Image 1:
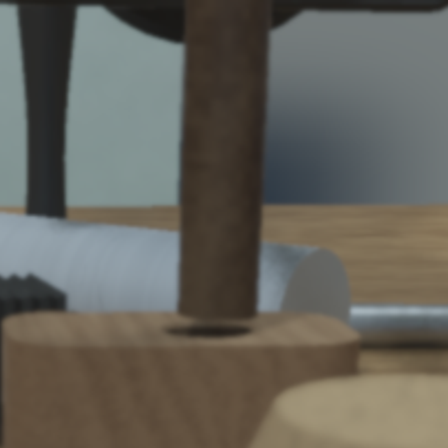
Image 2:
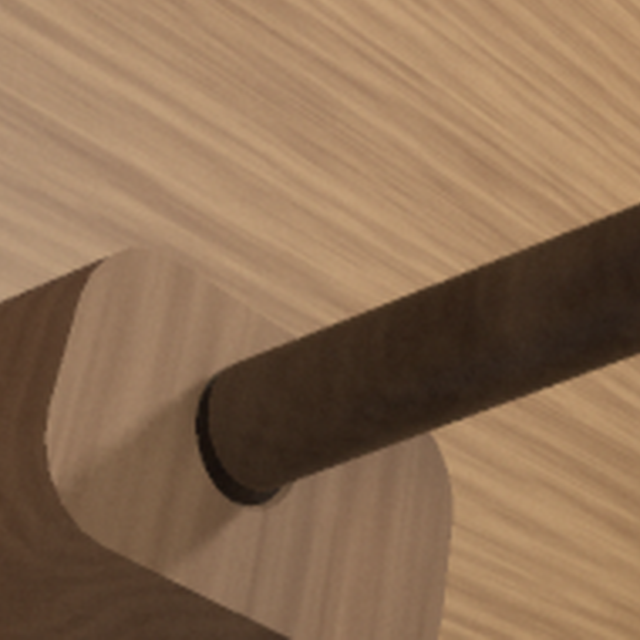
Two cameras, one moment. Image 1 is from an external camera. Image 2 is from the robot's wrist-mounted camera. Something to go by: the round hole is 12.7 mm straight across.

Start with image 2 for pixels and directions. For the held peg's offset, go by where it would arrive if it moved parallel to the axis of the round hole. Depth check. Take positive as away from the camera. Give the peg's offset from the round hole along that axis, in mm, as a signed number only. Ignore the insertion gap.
-1.5

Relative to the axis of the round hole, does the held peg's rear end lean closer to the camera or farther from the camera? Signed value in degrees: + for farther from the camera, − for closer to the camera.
0
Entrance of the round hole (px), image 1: (206, 329)
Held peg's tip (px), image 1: (217, 314)
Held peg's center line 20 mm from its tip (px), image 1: (222, 178)
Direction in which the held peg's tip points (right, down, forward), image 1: [-0.02, 0.95, 0.30]
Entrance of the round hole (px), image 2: (249, 436)
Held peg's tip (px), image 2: (255, 425)
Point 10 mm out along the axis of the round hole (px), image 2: (332, 404)
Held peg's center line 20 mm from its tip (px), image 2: (426, 359)
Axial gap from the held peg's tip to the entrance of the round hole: 2.3 mm
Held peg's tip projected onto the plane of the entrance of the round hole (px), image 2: (236, 432)
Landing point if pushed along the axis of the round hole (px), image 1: (216, 329)

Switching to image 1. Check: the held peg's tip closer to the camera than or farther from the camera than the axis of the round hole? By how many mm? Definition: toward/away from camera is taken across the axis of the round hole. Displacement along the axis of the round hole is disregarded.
0.7 mm farther

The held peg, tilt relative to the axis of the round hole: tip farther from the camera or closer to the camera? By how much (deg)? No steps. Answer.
0 degrees
